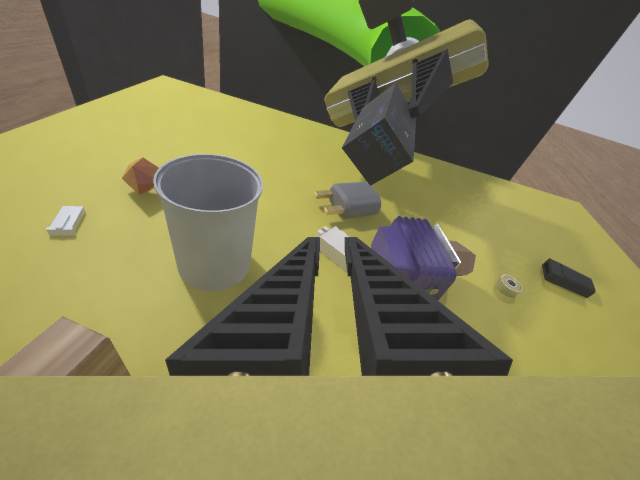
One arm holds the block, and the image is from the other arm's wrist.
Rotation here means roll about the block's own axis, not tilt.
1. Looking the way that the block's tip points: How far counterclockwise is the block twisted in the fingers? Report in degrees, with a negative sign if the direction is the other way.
-16
